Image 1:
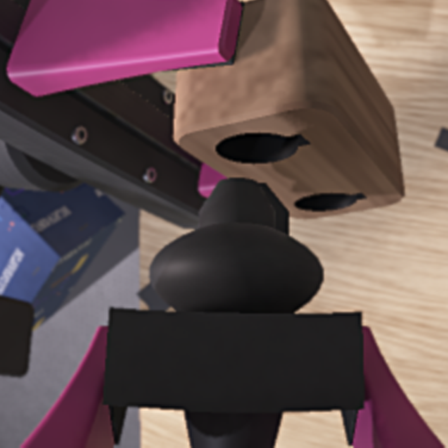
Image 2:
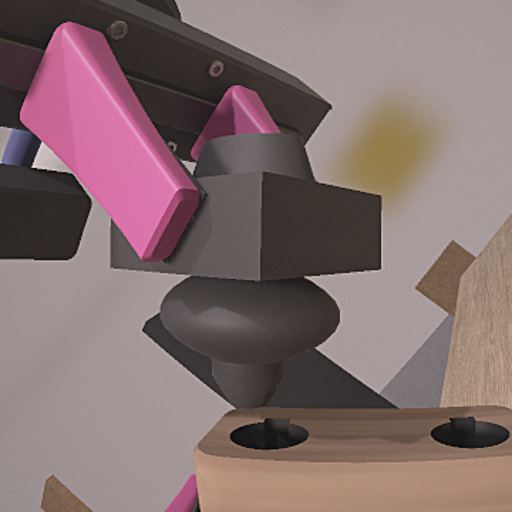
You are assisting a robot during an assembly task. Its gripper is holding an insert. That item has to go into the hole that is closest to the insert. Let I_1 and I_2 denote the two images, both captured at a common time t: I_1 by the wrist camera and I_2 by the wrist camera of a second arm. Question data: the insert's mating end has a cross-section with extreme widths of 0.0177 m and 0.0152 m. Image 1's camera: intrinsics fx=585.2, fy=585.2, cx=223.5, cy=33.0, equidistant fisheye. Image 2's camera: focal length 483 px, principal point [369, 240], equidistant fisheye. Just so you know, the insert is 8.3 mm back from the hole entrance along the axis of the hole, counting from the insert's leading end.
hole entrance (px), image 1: [256, 149]
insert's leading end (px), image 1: [238, 183]
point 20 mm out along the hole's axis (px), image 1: [257, 241]
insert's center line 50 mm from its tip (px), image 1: [232, 435]
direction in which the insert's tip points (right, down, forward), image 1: [0.03, -0.85, 0.53]
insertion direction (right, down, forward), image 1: [0.01, -0.83, 0.56]
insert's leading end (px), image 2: [249, 402]
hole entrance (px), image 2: [269, 434]
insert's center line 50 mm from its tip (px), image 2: [249, 160]
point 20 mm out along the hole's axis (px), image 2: [265, 345]
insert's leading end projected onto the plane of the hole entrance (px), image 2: [252, 438]
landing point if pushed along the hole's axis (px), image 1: [238, 146]

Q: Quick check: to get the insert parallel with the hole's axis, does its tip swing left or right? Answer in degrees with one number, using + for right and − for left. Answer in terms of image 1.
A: -1

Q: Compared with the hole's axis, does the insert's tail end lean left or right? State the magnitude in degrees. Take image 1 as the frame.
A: left, 1 degree

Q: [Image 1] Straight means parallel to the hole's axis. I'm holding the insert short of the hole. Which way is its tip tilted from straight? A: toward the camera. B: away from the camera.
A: A

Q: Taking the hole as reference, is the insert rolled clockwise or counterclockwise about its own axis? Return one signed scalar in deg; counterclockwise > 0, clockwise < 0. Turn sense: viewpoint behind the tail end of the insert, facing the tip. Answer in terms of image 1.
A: -27

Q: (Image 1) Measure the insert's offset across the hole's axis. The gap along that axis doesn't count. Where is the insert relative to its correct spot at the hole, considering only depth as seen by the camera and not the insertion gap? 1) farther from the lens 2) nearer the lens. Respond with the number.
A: 2

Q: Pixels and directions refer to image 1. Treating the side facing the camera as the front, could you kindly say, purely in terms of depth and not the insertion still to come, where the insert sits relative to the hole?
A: In front of it
